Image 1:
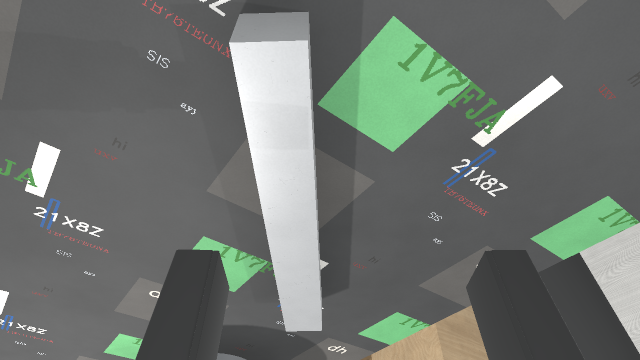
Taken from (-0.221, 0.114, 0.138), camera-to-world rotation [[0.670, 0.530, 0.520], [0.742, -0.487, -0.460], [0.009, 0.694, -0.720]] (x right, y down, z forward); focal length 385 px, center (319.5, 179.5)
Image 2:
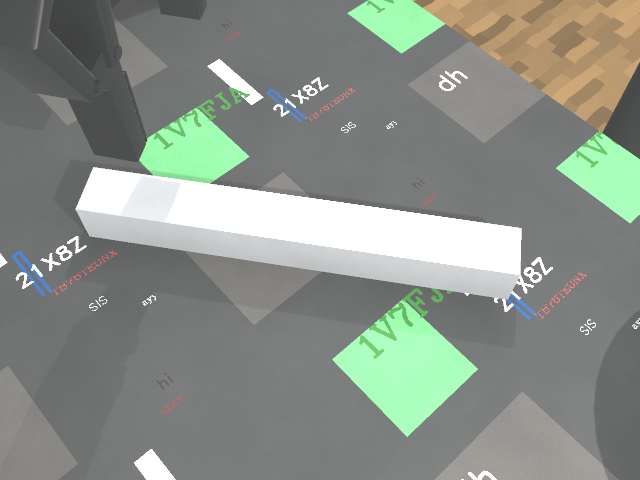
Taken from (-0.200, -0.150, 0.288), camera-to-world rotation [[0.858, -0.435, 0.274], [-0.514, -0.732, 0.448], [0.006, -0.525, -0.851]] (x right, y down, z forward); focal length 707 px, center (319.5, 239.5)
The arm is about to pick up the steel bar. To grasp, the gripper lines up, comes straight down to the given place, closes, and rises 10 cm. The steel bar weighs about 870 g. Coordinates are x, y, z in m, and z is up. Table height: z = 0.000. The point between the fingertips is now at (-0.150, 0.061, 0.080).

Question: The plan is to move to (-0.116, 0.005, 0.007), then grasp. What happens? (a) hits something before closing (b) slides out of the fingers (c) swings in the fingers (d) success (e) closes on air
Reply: d
